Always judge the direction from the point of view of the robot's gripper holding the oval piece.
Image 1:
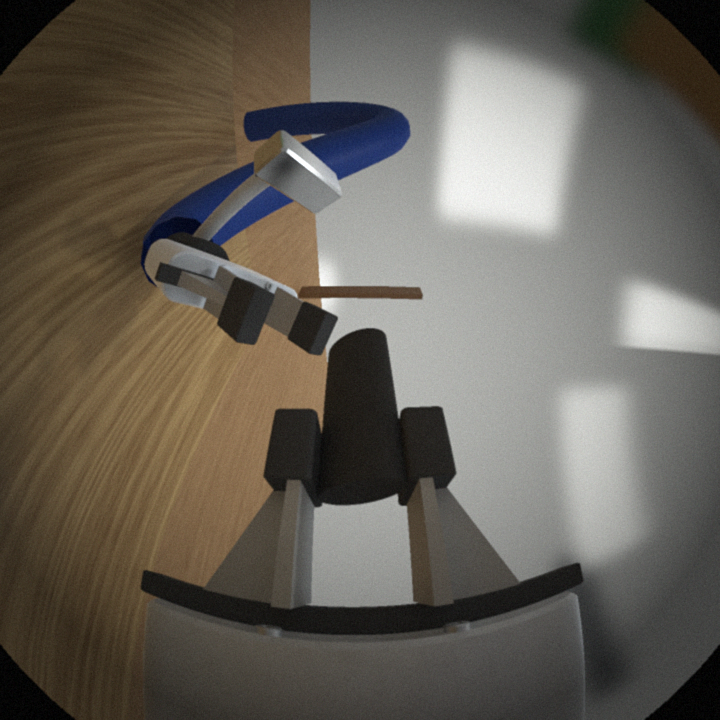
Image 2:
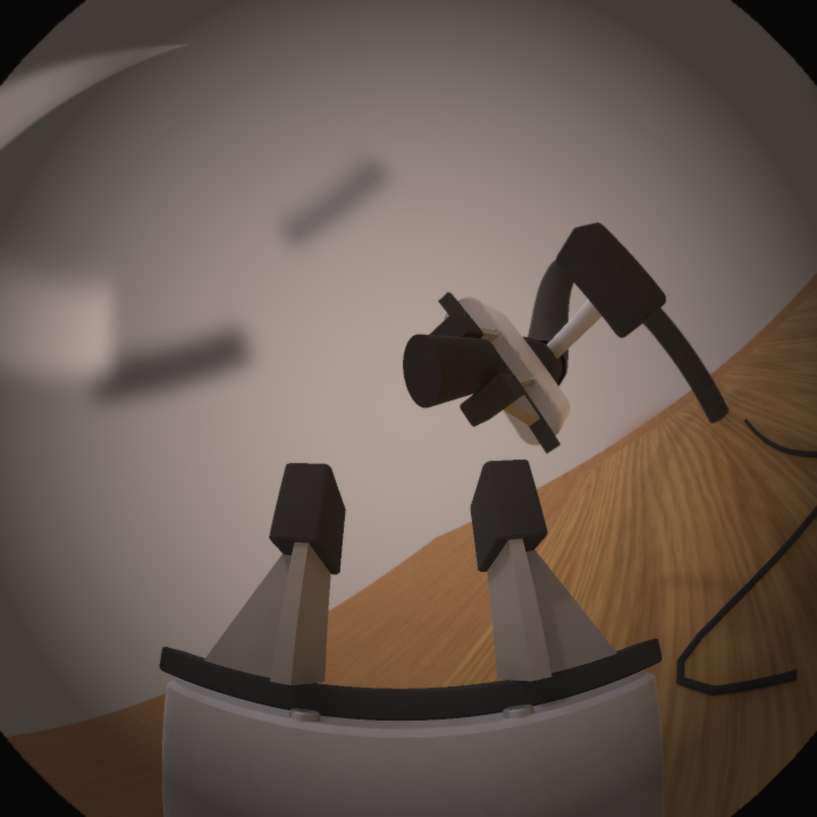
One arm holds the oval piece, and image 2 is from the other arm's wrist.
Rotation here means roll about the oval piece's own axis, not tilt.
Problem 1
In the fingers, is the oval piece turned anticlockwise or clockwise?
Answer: Anticlockwise
